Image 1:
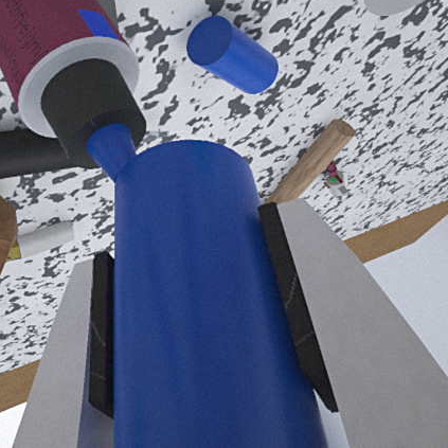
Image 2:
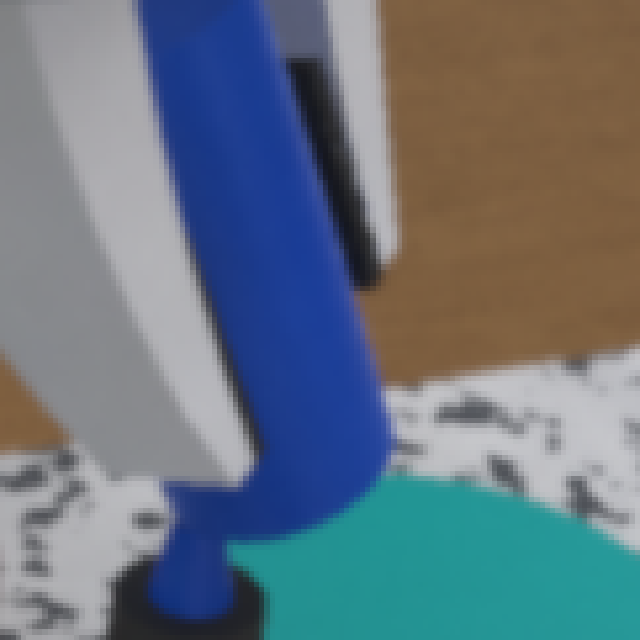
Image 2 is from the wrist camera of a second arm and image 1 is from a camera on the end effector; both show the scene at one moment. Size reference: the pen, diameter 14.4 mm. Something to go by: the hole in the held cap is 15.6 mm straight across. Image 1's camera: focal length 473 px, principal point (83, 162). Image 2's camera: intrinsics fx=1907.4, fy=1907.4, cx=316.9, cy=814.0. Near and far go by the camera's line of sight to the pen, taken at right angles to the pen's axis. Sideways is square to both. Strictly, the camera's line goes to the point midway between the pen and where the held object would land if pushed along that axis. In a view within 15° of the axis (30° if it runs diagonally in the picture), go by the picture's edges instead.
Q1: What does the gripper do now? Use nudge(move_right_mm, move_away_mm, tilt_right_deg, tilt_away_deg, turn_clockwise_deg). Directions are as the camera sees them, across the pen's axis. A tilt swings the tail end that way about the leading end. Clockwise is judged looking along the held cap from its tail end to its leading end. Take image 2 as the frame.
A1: nudge(-5.9, -3.2, 24, 9, 0)

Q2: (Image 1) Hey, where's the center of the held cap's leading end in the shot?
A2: (182, 188)

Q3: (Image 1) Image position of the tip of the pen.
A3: (128, 176)

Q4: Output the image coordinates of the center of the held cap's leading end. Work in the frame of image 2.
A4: (280, 465)

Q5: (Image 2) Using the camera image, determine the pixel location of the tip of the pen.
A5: (199, 519)

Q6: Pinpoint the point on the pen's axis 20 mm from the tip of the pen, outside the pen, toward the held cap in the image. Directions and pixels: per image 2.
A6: (228, 289)

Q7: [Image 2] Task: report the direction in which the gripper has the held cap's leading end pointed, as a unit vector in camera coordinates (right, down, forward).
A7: [0.27, 0.65, 0.71]

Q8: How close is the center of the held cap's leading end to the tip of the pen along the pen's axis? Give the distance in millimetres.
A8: 4.2 mm

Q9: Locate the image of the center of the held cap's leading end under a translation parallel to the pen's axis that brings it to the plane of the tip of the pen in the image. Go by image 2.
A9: (274, 509)

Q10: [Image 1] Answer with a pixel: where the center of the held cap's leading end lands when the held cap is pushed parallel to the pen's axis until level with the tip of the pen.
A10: (168, 166)

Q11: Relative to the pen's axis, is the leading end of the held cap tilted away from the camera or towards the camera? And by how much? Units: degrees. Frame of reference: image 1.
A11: 17° away

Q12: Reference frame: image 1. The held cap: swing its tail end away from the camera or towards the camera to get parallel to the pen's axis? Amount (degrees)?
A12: 17° away

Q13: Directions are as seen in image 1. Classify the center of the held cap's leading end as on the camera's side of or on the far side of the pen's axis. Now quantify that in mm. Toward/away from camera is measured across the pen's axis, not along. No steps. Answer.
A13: 3.5 mm to the far side

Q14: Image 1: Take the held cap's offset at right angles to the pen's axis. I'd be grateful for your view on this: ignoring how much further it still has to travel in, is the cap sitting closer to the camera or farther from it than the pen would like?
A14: farther
